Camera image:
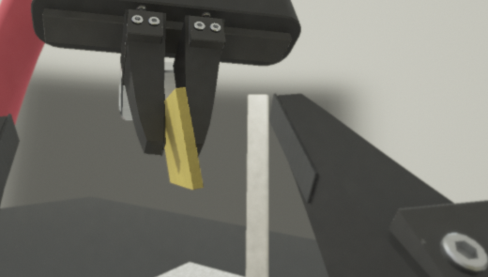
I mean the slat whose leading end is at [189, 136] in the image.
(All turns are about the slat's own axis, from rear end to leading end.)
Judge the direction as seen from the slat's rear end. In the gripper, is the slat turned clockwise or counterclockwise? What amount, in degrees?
13° clockwise
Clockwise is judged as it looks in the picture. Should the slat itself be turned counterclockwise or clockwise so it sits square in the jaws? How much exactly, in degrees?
13° clockwise
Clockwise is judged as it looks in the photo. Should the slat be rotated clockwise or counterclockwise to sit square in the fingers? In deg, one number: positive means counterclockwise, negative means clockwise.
-13
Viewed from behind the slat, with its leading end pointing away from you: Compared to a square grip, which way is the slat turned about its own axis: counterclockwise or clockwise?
Clockwise
